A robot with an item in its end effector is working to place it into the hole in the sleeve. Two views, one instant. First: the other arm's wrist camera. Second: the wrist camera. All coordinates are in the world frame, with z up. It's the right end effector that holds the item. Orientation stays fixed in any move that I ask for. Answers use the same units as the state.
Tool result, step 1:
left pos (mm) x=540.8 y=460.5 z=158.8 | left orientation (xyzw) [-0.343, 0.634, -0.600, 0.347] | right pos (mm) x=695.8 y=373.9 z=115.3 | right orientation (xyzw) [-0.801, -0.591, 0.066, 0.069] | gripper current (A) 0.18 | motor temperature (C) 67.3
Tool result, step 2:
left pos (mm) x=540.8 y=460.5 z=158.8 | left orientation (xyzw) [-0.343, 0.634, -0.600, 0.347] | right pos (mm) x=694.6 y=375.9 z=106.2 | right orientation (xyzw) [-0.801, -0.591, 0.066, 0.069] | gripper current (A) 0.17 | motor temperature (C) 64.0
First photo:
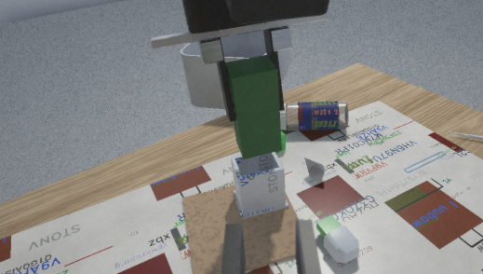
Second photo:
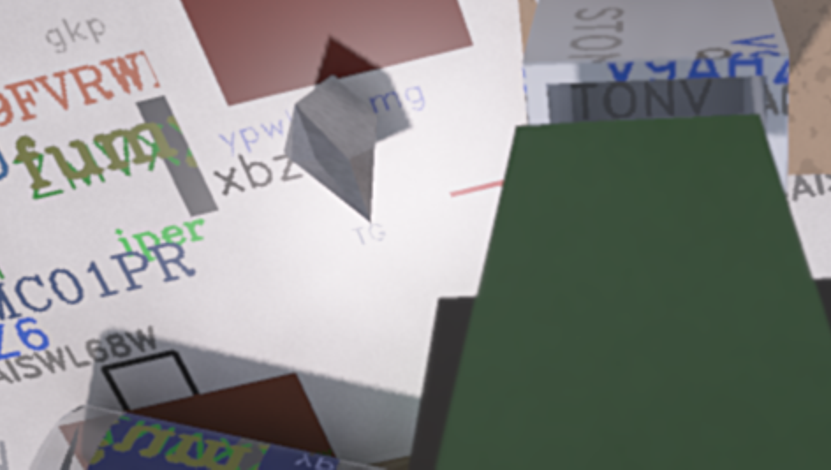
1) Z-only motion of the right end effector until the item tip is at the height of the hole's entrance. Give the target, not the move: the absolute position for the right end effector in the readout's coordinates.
x=694.6 y=375.9 z=85.4
